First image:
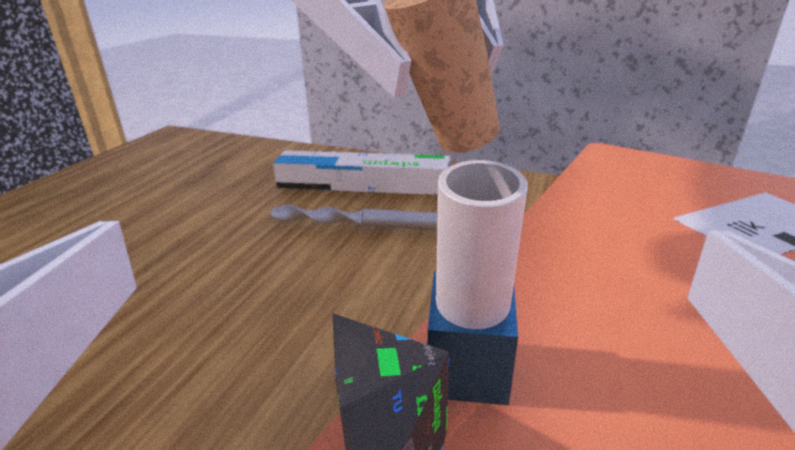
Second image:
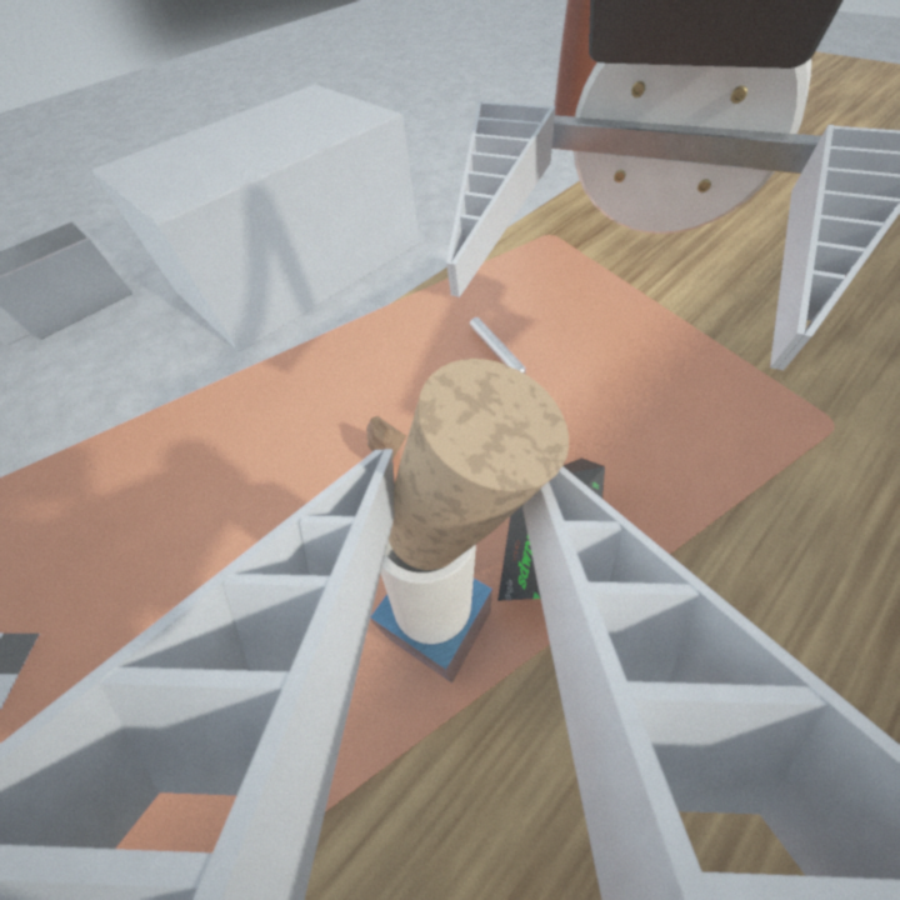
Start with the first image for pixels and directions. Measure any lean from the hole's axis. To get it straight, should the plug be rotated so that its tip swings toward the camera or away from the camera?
Toward the camera
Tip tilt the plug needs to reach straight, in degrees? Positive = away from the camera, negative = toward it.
-4°
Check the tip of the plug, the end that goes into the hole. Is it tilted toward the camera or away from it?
Away from it
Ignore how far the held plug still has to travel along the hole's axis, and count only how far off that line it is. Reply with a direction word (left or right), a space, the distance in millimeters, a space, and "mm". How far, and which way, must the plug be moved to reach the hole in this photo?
right 5.0 mm
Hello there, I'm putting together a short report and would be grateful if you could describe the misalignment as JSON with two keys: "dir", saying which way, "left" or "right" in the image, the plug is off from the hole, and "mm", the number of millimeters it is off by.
{"dir": "left", "mm": 5.0}
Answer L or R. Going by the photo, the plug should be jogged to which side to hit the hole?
R
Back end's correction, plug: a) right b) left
a
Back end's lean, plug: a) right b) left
b
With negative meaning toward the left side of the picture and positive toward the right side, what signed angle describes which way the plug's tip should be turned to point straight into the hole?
-17°
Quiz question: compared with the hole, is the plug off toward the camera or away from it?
Away from it
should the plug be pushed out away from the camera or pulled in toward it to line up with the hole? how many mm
pulled in toward the camera, 4.5 mm
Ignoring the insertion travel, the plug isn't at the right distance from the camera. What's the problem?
It's too far from the camera.
